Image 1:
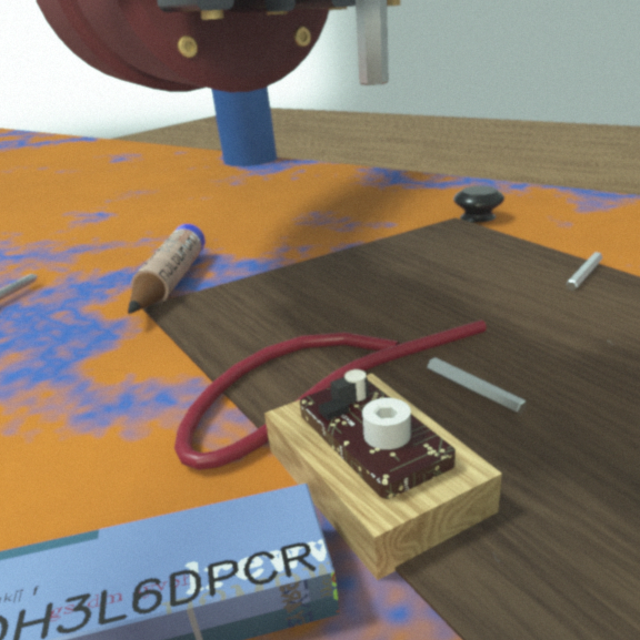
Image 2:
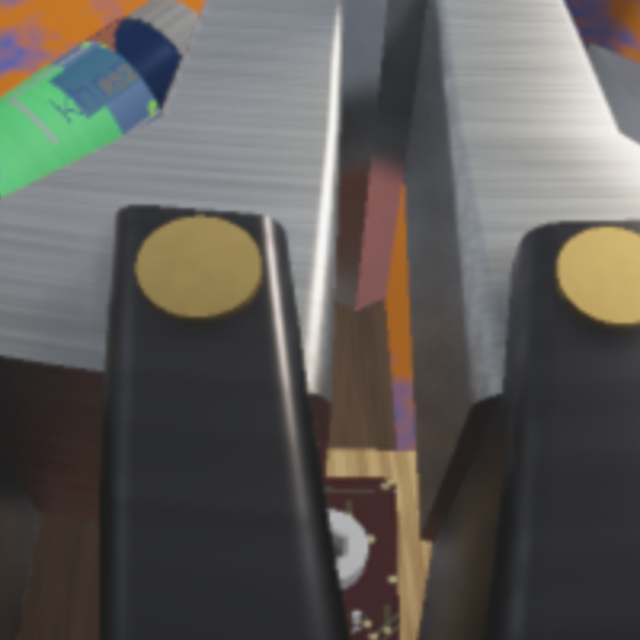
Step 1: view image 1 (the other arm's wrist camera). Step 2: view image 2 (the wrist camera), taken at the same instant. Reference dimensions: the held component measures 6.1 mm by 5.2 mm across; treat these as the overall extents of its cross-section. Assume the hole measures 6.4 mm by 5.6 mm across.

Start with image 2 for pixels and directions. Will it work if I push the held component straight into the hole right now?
Yes. It's lined up and straight, so slide it straight in.
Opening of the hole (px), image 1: [386, 411]
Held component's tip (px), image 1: [374, 83]
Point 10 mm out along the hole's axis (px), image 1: [385, 381]
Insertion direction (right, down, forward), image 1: [0.05, 0.83, 0.55]
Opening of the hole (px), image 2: [327, 545]
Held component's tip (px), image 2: [355, 285]
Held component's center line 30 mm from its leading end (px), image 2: [381, 26]
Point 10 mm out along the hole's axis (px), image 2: [329, 528]
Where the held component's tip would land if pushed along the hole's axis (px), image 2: [327, 545]
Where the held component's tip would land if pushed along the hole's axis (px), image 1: [386, 411]

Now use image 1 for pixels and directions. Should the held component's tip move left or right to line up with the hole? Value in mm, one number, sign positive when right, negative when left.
0
